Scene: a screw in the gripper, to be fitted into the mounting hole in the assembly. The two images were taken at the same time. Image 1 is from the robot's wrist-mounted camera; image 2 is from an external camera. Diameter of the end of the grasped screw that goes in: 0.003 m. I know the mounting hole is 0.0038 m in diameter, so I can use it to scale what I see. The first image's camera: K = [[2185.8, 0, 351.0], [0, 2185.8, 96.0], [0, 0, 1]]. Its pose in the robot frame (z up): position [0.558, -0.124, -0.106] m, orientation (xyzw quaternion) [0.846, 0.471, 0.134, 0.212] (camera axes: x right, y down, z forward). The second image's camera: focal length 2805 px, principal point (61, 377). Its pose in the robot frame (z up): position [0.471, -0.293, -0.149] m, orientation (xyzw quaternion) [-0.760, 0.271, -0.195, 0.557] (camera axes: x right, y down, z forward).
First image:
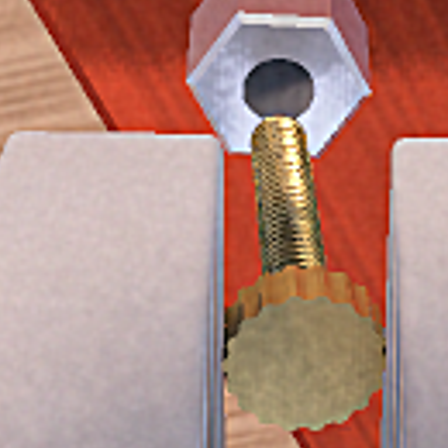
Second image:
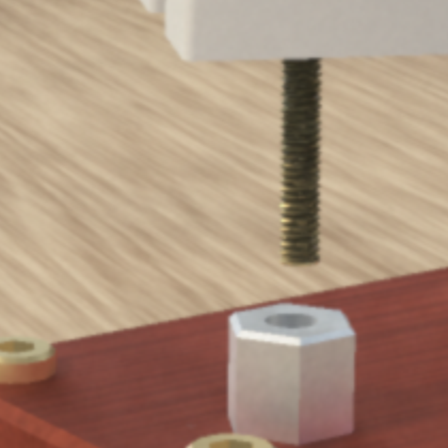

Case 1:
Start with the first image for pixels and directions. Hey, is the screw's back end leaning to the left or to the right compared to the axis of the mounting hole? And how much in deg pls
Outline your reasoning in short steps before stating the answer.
Tip at (278, 139)
10 mm back along its center line: (291, 247)
If it were straight, that would be at (278, 246)
The difference has a component of 13.4 px to the right
At about 21.4 px/mm, that's 13.4 / 21.4 = 0.6 mm
Its back end leans asin(0.6 / 10) = 3° that way, so its tip points to the left
So: Right, 3°
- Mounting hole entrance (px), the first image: (278, 90)
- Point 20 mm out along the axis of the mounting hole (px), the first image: (277, 307)
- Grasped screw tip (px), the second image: (299, 262)
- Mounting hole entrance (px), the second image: (291, 320)
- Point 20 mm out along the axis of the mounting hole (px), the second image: (297, 44)
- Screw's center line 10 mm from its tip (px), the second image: (301, 123)
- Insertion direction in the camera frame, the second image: [0.01, 0.95, 0.30]
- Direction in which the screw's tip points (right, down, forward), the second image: [0.01, 0.97, 0.24]
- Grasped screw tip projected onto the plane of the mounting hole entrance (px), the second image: (298, 320)
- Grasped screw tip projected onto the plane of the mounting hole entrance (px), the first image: (278, 98)
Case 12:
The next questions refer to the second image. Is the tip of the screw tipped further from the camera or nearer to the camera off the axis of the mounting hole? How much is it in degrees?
Nearer, 4°
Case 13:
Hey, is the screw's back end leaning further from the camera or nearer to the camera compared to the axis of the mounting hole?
Further
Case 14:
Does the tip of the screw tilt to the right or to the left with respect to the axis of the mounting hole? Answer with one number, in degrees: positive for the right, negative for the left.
1
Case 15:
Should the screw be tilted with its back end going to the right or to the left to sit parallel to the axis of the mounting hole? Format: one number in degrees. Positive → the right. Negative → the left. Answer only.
1
